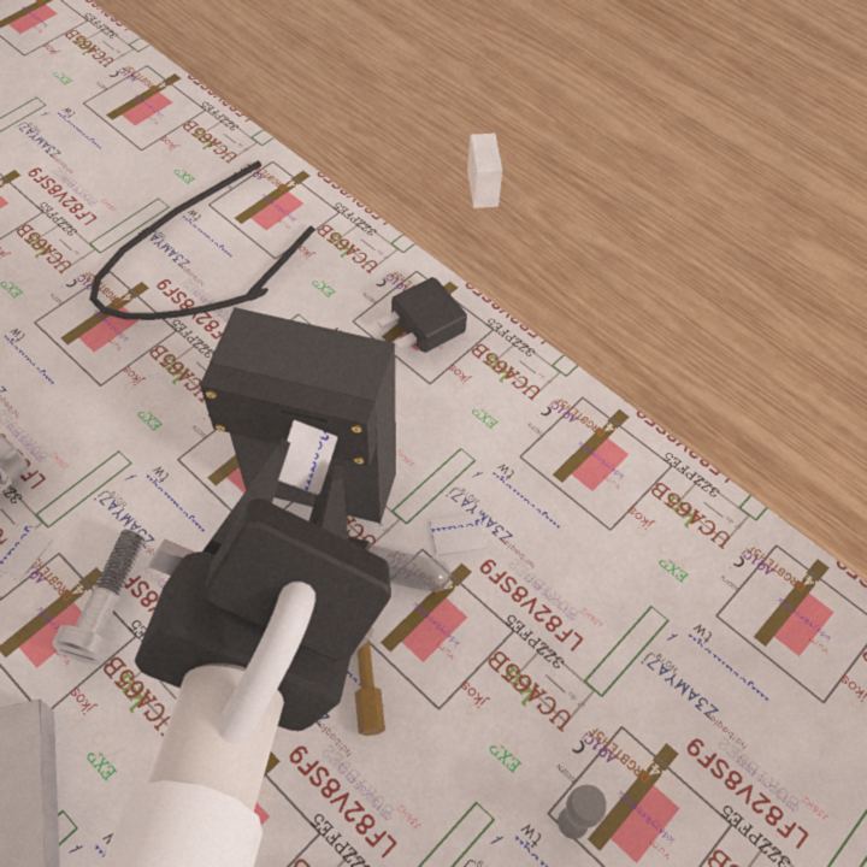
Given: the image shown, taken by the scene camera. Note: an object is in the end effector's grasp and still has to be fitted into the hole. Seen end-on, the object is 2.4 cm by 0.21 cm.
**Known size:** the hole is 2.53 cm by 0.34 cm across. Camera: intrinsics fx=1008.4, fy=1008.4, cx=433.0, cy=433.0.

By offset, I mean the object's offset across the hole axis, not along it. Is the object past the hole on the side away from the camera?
Yes
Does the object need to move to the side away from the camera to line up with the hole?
No
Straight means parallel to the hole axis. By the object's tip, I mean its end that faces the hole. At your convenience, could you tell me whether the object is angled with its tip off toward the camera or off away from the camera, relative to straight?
Toward
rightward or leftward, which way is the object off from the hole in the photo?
rightward
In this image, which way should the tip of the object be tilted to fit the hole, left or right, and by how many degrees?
Right, 2.5 degrees
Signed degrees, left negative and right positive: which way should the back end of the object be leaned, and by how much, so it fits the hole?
-2.5°
